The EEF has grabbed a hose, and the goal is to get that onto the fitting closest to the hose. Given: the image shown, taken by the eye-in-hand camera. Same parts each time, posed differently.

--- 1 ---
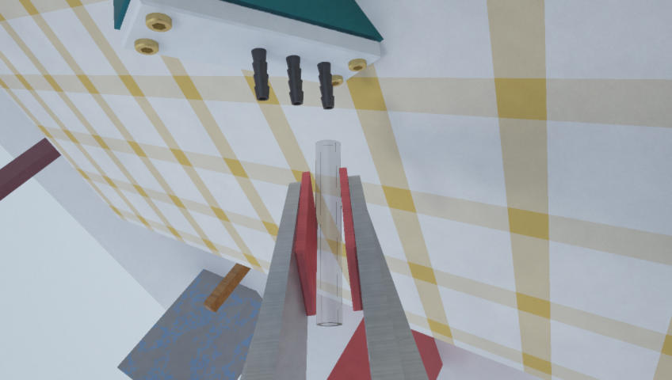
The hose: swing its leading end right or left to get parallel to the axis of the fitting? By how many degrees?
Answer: 5 degrees left
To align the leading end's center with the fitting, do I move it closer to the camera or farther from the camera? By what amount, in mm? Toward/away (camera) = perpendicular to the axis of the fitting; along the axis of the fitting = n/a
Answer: 3 mm farther
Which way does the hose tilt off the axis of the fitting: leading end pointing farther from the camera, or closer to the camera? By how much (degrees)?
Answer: 0 degrees
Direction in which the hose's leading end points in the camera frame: [-0.01, -0.99, 0.15]

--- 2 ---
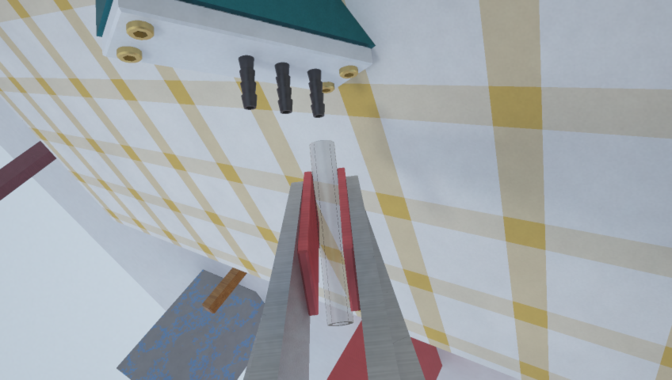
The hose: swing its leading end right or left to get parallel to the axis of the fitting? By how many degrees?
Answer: 0 degrees
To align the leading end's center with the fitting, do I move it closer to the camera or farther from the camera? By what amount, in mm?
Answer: 0 mm
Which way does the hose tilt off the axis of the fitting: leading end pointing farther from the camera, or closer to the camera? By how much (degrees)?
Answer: 0 degrees
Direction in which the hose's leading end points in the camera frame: [-0.11, -0.98, 0.16]

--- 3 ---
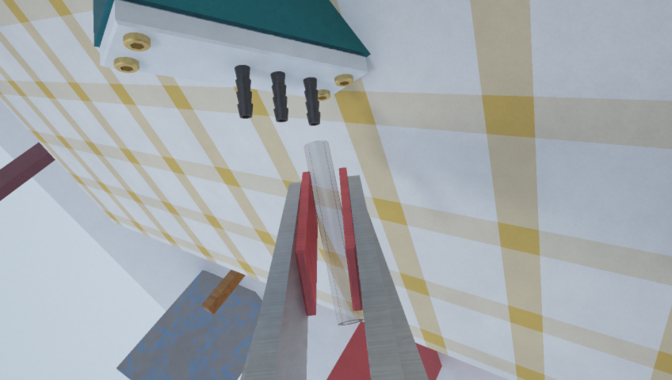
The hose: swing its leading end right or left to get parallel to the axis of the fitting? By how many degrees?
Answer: 5 degrees right
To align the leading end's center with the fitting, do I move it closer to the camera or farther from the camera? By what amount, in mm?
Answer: 2 mm farther
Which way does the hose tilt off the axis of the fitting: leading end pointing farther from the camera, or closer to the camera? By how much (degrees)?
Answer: 0 degrees
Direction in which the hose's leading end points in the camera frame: [-0.19, -0.97, 0.16]

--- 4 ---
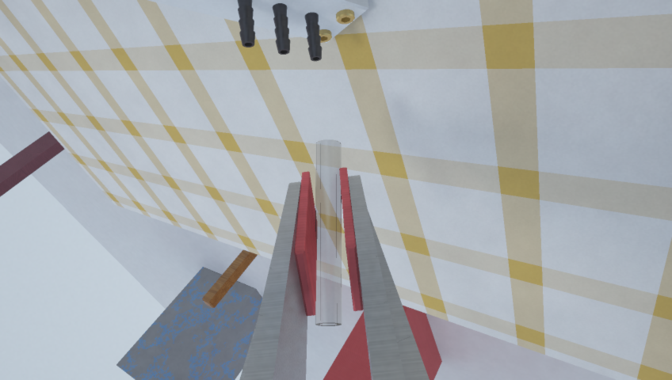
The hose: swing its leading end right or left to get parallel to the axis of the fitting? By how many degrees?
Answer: 6 degrees left
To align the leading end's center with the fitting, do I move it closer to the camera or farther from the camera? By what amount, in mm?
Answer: 0 mm
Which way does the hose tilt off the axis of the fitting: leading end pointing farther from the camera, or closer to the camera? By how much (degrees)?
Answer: 1 degree farther
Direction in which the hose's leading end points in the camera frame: [0.00, -0.99, 0.17]

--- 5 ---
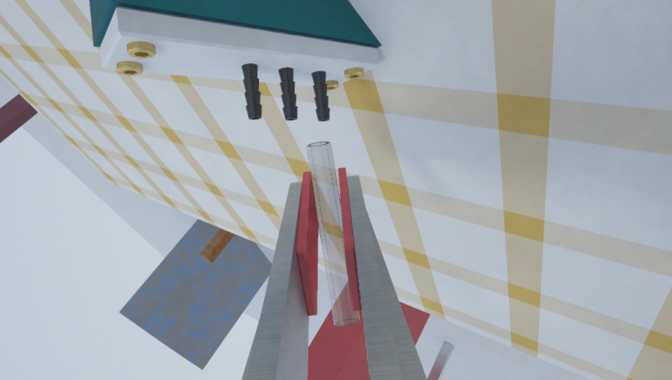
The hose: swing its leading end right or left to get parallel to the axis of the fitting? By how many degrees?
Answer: 3 degrees right
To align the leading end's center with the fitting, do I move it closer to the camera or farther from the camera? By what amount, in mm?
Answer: 1 mm farther
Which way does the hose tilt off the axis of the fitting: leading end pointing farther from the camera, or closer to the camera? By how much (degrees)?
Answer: 2 degrees farther
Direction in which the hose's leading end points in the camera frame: [-0.16, -0.98, 0.07]

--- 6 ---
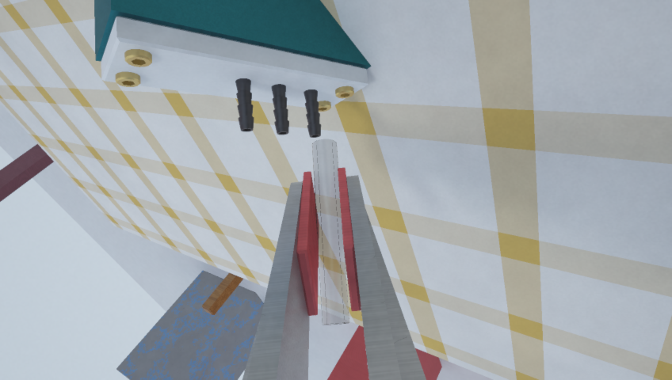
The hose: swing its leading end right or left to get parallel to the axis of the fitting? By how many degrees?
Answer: 2 degrees left
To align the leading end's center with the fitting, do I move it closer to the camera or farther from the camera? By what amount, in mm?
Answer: 1 mm farther
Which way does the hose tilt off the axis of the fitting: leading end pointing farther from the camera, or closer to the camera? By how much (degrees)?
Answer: 5 degrees farther
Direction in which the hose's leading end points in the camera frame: [-0.07, -0.97, 0.25]

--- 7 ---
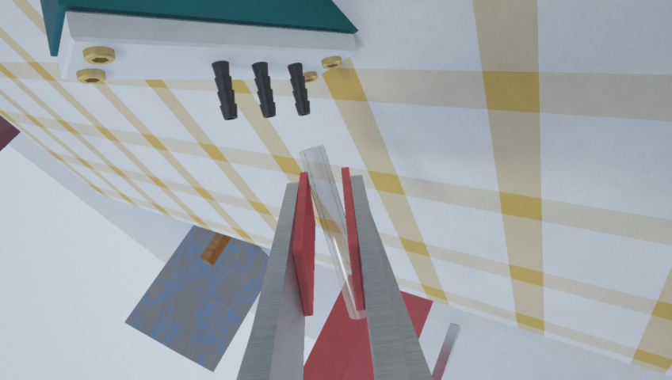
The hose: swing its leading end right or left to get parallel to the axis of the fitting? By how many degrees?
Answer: 6 degrees right
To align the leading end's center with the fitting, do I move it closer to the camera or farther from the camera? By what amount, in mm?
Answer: 2 mm closer
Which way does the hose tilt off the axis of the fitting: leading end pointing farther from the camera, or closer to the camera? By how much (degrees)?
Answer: 9 degrees closer
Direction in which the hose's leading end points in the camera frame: [-0.28, -0.95, -0.15]

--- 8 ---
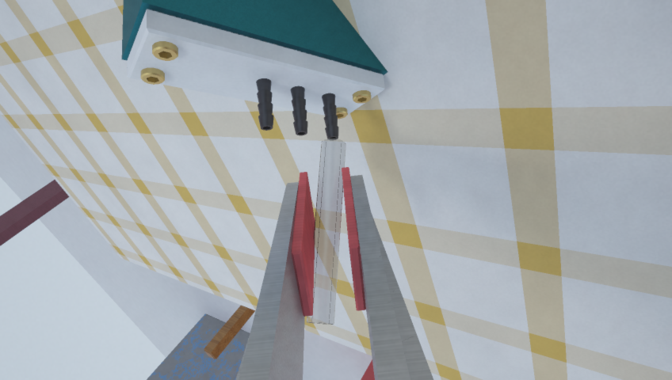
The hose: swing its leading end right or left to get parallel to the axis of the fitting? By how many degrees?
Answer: 10 degrees left
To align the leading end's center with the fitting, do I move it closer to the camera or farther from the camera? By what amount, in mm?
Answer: 2 mm farther
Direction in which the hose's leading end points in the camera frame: [0.07, -0.96, 0.25]
